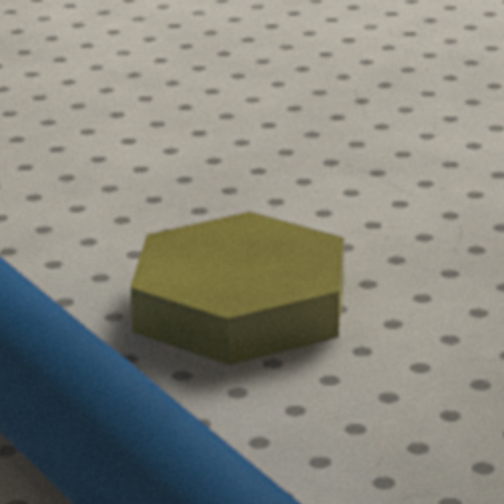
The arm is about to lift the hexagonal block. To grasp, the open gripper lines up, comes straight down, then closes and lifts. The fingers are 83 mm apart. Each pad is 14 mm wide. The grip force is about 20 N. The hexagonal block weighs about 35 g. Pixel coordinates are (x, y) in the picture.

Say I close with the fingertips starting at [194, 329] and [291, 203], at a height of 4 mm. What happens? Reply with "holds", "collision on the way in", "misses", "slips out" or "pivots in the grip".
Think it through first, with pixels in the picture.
Way in: a finger hits the hexagonal block at [169, 292].
Answer: collision on the way in
